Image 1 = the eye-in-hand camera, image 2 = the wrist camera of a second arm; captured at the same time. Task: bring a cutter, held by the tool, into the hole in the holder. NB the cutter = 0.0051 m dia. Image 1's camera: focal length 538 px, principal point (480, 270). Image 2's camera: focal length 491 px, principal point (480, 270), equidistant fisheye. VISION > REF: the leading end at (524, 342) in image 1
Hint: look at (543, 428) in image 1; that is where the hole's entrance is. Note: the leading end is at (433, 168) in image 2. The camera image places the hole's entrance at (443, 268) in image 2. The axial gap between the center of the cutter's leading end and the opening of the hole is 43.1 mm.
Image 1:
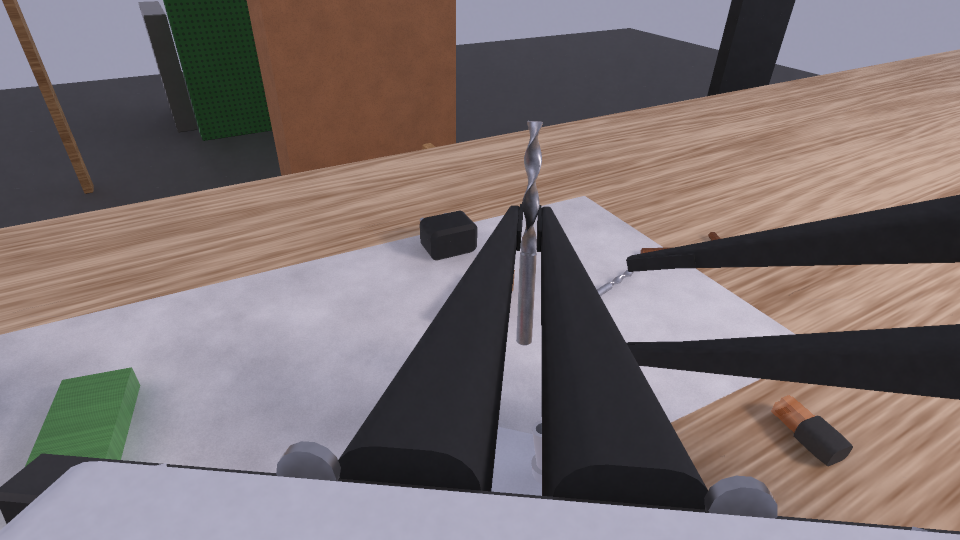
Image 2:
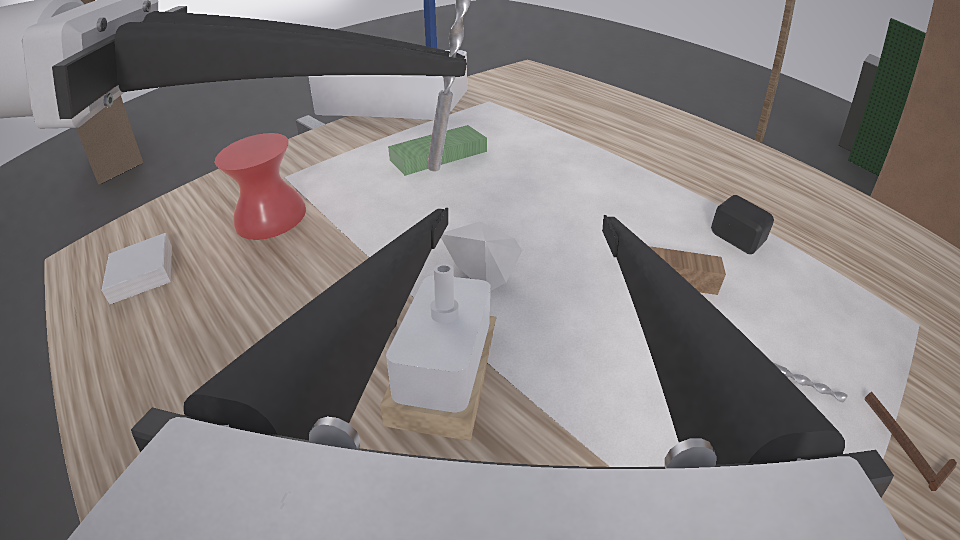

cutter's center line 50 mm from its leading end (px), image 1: (531, 191)
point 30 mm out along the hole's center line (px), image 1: (535, 366)
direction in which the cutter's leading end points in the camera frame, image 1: [-0.01, 0.93, 0.38]
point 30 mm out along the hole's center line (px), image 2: (442, 202)
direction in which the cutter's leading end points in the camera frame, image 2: [-0.19, 0.78, 0.60]
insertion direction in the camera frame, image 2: [-0.02, 0.86, 0.51]
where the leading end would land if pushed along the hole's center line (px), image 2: (435, 266)
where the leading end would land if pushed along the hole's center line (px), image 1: (535, 435)
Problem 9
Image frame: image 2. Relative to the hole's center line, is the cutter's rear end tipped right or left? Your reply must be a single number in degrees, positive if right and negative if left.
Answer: 9.1
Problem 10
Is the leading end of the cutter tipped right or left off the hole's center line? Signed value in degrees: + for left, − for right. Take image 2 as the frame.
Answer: 9.1
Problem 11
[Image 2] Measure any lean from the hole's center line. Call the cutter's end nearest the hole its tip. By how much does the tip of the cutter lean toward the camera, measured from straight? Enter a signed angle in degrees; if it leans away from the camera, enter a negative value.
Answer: -7.5°
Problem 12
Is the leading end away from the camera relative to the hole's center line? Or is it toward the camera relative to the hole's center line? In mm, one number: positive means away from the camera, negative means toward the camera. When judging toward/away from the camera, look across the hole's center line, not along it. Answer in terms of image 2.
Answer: 2.5
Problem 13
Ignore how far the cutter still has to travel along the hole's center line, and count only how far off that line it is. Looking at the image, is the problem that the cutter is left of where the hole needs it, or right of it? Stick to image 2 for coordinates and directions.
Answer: It's left of it.
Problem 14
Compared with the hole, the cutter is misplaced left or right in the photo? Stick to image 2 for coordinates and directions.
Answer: Left
